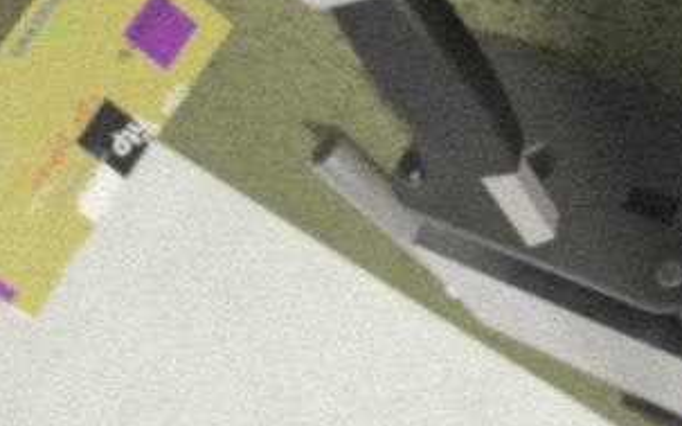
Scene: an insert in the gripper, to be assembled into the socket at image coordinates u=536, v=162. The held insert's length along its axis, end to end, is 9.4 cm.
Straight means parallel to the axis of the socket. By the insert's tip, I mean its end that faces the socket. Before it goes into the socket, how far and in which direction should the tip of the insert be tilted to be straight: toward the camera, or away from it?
7° away from the camera

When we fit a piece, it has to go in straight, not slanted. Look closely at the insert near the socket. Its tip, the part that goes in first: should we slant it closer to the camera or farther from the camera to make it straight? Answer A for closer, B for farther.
B

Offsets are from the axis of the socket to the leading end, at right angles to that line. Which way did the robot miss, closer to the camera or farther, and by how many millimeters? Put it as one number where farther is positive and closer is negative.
-15.6 mm

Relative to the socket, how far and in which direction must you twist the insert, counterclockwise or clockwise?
Twist it 23° clockwise.

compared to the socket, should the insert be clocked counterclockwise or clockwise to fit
clockwise
